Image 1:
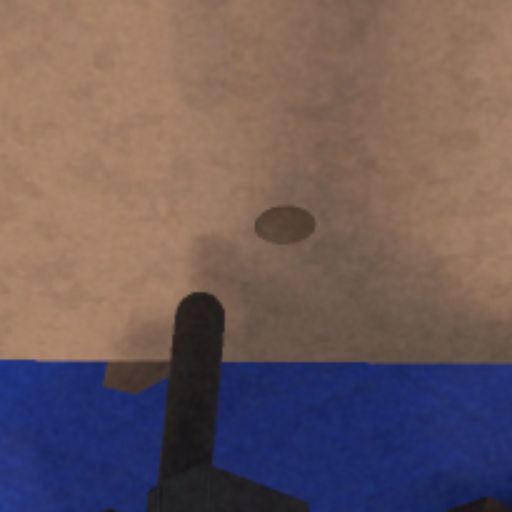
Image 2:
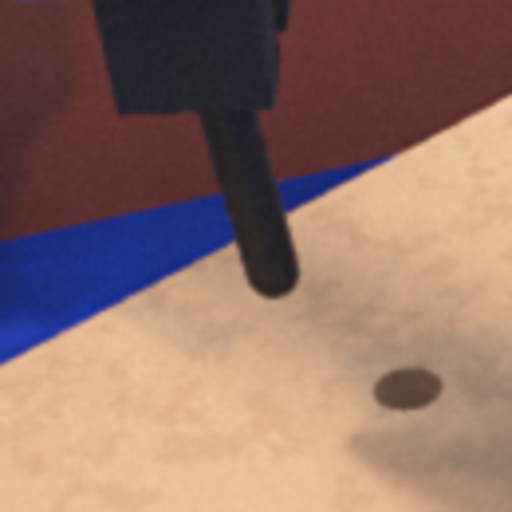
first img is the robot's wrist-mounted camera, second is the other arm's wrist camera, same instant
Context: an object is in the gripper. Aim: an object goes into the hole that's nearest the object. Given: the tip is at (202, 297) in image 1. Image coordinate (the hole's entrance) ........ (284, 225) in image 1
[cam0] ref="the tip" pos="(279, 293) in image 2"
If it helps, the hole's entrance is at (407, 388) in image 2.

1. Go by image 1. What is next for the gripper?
Swing the object's tail end 3.6° to the right and 5.0° further from the camera, pivoting on its tip. Move the object 8.1 mm to the right and 5.9 mm further from the camera. Then slide it straight in.
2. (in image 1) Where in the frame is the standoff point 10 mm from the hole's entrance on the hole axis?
(285, 310)
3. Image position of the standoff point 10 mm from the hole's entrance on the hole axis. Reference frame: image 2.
(396, 298)
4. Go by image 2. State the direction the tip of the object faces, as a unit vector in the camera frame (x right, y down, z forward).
[0.19, 0.80, 0.57]
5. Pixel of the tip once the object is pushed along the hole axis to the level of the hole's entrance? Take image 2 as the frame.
(297, 405)
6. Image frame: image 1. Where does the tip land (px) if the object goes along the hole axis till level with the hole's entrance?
(203, 189)
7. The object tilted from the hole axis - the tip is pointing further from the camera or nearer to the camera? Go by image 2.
nearer
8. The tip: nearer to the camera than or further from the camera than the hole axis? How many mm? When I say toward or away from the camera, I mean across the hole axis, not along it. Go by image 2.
0.2 mm nearer
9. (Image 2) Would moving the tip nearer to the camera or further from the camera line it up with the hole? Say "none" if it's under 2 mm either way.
none
